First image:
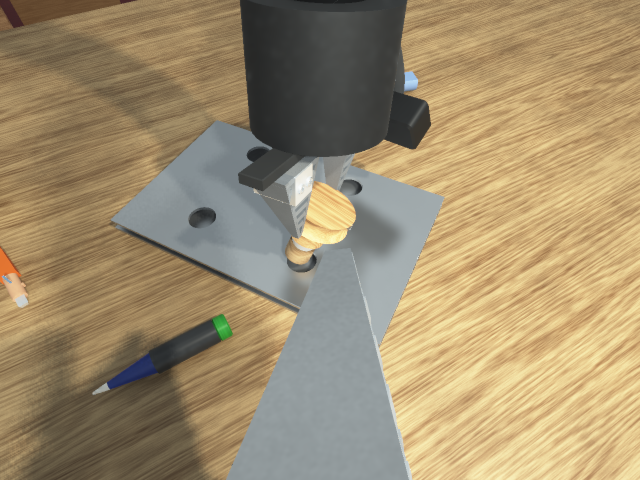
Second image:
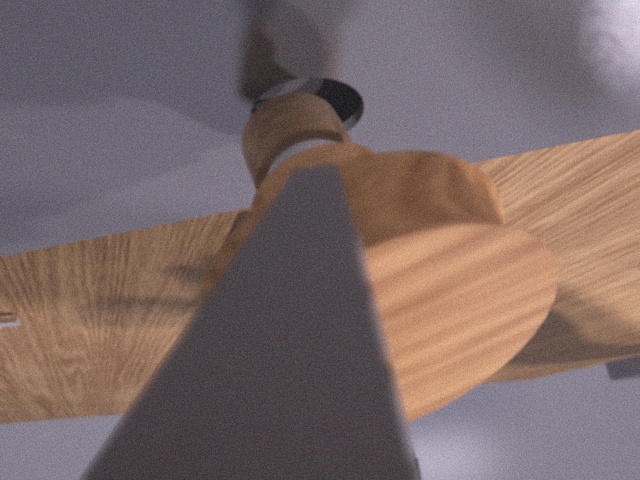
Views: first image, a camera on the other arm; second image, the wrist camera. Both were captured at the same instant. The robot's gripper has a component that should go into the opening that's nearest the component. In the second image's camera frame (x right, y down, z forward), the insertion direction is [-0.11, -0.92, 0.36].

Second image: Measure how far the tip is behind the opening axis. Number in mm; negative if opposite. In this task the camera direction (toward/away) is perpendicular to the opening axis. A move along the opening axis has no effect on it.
0
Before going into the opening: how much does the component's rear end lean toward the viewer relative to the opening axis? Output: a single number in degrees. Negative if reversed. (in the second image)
21
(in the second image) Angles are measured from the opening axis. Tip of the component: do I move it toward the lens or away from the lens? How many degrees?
Toward the lens, 21°
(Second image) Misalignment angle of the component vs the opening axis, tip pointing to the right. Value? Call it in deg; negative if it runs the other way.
-12
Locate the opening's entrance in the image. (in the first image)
x=301, y=259
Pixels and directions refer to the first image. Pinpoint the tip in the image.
x=296, y=254
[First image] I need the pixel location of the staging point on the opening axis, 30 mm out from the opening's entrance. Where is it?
x=299, y=233
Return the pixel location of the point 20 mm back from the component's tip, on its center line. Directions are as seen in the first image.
x=307, y=235
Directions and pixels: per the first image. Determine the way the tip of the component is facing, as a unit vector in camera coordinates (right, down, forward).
[-0.38, 0.67, 0.64]
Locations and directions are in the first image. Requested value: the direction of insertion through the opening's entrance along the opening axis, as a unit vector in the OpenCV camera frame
[0.01, 0.60, 0.80]
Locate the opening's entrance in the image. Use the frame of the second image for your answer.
x=307, y=114
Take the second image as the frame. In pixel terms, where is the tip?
x=289, y=135
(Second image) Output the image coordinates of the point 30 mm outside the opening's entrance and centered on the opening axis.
x=326, y=265
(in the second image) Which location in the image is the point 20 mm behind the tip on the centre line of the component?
x=323, y=205
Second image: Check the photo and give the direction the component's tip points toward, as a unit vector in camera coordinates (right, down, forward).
[-0.31, -0.69, 0.66]
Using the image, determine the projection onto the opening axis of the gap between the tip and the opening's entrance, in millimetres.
4 mm
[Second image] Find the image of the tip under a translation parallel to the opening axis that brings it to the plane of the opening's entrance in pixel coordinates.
x=288, y=118
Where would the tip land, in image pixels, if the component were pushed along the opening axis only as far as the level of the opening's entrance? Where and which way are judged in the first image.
x=297, y=257
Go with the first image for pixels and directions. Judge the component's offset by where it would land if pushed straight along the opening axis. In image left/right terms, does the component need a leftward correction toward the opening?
No
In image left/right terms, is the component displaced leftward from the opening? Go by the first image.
Yes
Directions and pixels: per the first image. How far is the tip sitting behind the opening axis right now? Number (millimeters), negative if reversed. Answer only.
2
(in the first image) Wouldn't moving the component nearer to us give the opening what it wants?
Yes
